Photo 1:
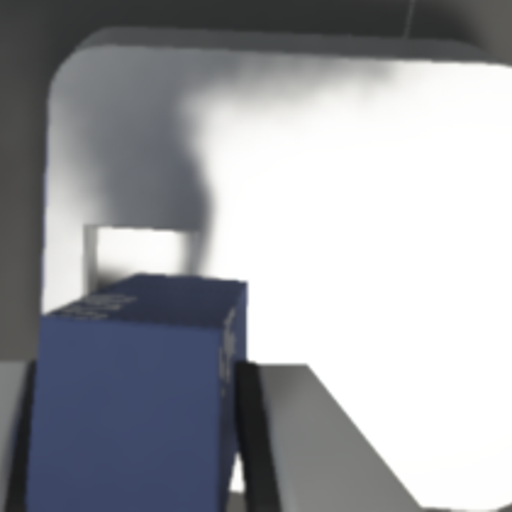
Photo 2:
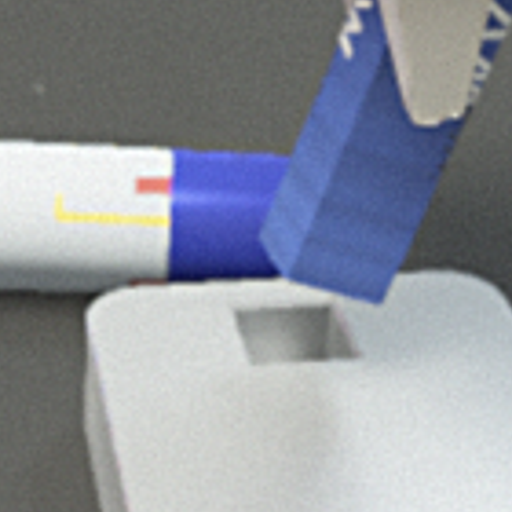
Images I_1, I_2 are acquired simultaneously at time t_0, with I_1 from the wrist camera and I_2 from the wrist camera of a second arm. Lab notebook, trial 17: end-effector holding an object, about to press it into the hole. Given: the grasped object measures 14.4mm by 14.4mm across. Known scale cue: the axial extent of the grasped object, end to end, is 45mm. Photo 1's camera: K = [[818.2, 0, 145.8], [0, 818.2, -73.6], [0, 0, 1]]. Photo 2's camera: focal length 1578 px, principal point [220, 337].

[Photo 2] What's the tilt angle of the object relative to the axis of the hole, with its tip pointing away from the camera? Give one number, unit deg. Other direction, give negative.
-12.1
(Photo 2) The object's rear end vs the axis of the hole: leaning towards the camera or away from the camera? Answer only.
away
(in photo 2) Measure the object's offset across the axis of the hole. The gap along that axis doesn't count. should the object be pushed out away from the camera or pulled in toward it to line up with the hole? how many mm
pushed out away from the camera, 7.4 mm
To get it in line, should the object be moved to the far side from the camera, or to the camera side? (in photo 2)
To the far side from the camera, 7.4 mm.
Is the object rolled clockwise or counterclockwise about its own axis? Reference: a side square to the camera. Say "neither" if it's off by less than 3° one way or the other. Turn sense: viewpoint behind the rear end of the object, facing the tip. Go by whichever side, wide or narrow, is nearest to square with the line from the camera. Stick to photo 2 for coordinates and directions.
counterclockwise
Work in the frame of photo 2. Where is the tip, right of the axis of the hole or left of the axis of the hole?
right
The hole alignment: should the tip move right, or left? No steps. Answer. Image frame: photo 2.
left
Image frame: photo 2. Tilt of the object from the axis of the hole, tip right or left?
left
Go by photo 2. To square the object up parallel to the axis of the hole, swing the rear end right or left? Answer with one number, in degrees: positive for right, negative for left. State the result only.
-16.6
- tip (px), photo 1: [192, 336]
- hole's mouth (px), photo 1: [139, 284]
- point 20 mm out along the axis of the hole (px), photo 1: [126, 359]
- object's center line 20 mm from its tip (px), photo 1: [170, 365]
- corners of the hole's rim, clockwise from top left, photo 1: [88, 229], [193, 235], [189, 340], [85, 333]
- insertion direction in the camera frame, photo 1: [0.07, -0.02, 1.00]
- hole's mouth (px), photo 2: [294, 330]
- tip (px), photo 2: [318, 272]
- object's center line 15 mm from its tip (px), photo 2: [361, 173]
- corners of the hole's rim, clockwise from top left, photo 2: [232, 305], [331, 299], [358, 356], [253, 362]
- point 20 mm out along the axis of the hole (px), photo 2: [305, 209]
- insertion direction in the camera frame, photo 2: [-0.06, 0.84, 0.55]
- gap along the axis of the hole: 14.5 mm
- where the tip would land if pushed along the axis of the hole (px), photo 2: [309, 359]
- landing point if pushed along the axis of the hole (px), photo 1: [193, 284]
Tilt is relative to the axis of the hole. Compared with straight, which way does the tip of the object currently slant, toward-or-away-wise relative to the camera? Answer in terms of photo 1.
Away from the camera
